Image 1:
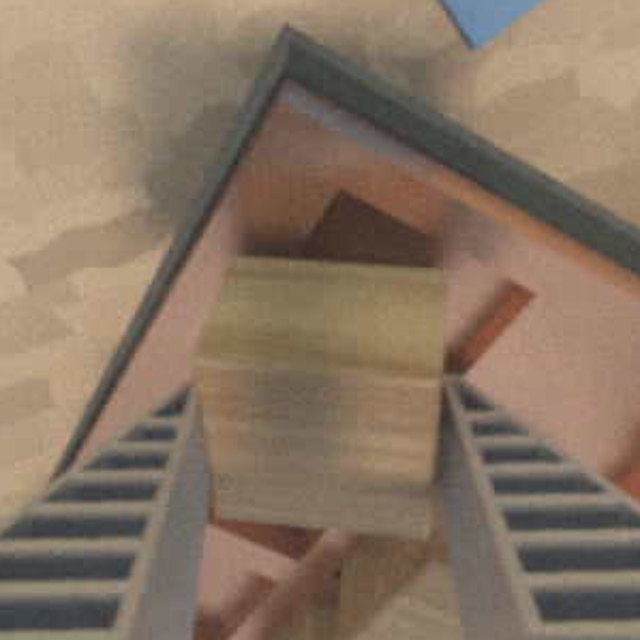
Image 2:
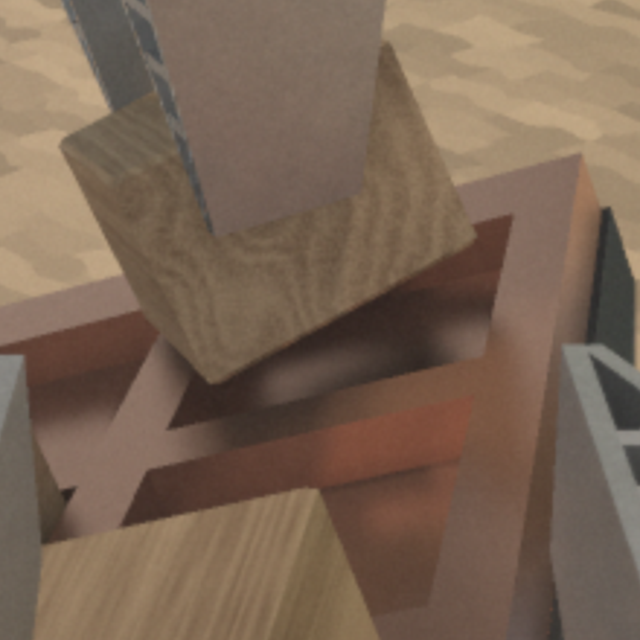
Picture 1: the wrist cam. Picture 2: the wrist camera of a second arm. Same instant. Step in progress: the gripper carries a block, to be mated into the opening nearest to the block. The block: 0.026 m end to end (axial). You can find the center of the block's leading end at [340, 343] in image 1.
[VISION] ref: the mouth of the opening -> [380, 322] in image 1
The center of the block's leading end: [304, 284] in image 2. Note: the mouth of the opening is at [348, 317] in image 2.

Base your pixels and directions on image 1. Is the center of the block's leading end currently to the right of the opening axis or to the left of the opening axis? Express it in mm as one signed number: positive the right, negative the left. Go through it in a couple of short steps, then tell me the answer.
Leading end at [340, 343], opening at [380, 322]
Gap along the axis ≈ 3.4 mm
Pushed straight in, it lands at [341, 330]
Its miss has a component of 38.1 px to the left
Scale that way ≈ 5.77 px/mm
Offset = 38.1 / 5.77 = 6.6 mm
So: -6.6

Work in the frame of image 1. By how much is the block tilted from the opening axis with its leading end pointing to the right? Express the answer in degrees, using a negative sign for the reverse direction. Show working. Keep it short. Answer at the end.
Leading end at [340, 343]
20 mm back along its center line: [323, 427]
If it were straight, that would be at [332, 423]
The difference has a component of 9.1 px to the left
At about 6.5 px/mm, that's 9.1 / 6.5 = 1.4 mm
Its rear end leans asin(1.4 / 20) = 4° that way, so its leading end points to the right
So: 4

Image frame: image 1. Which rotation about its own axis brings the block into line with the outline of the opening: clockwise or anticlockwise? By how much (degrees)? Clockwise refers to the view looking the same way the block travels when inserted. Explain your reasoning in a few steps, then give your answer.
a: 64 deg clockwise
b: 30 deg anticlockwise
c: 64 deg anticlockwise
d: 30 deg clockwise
Across its leading end, its midline runs from [245, 335] to [438, 350]
Matched to the opening, that would run from [254, 298] to [422, 385]
So it's rolled about 30° anticlockwise
So: d

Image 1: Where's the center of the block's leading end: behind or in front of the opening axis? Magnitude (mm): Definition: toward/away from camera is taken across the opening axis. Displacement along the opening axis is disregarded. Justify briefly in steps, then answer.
Image 1: leading end at [340, 343], opening at [380, 322]
Image 2: leading end at [304, 284], opening at [348, 317]
Let g be the gap along the axis, d the offset away from image 1's camera, and s the offset to the right in image 1
s ≈ -6.6 mm
In image 1 it looks 3.8 mm out along the axis: 0.6 g + 0.8 d + 0.03 s = 3.8
In image 2 it looks 5.5 mm out along the axis: 0.92 g - 0.06 d - 0.38 s = 5.5
Solving: g = 3.4 mm, d = 2.4 mm
So: Behind, 2.4 mm

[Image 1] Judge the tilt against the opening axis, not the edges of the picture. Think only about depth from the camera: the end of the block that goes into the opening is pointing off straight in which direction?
Toward the camera

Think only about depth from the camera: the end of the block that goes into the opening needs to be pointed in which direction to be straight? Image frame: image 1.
Away from the camera
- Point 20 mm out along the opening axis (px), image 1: [377, 399]
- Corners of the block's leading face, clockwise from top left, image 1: [236, 257], [444, 271], [433, 419], [252, 403]
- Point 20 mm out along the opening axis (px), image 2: [290, 167]
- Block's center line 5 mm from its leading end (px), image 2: [287, 249]
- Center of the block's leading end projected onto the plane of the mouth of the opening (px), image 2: [314, 309]
